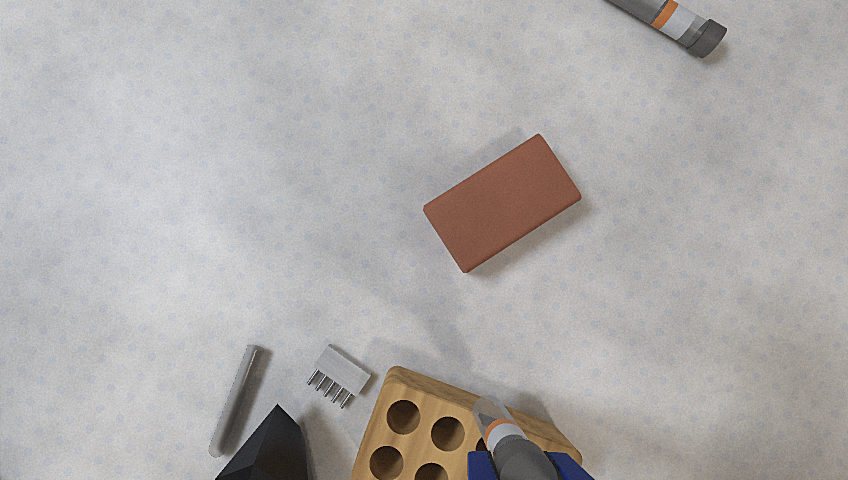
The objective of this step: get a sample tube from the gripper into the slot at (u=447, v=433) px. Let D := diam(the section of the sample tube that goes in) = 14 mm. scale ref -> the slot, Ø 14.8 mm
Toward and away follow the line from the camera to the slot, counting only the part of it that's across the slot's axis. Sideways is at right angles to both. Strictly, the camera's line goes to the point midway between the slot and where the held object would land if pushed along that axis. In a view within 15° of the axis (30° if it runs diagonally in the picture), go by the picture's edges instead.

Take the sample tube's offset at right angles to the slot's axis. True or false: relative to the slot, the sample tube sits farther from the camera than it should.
False

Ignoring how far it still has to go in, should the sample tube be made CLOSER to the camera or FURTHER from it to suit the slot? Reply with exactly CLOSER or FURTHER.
FURTHER

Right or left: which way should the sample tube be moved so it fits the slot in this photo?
left
